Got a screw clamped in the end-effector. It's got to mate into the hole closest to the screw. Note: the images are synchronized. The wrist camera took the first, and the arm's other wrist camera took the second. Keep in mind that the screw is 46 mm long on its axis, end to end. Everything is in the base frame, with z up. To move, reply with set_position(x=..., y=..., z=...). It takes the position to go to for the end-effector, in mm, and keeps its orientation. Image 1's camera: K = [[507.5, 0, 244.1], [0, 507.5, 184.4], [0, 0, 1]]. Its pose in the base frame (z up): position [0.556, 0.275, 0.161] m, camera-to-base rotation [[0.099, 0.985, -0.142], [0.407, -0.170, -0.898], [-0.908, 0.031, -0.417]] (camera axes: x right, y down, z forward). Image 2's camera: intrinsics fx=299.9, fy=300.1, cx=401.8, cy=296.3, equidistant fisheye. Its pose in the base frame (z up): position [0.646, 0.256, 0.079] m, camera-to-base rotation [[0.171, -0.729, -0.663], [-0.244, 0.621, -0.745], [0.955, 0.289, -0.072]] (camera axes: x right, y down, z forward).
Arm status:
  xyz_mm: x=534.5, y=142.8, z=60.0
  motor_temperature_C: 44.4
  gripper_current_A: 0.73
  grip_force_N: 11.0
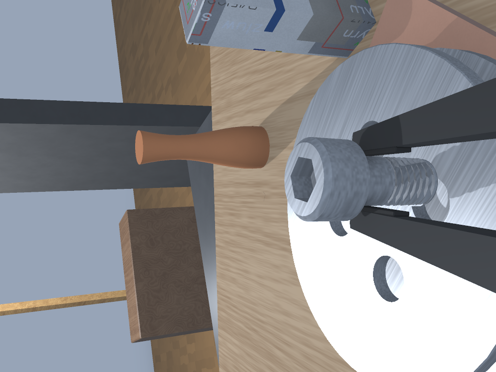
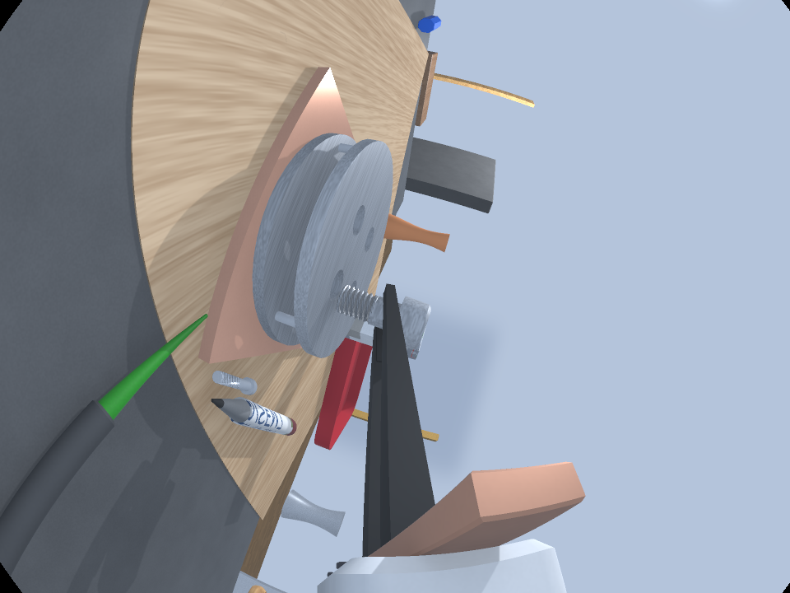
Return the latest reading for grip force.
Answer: 11.0 N
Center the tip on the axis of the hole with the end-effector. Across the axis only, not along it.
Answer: set_position(x=541.0, y=141.6, z=60.0)
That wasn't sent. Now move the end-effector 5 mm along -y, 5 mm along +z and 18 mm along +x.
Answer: set_position(x=552.5, y=137.8, z=65.0)
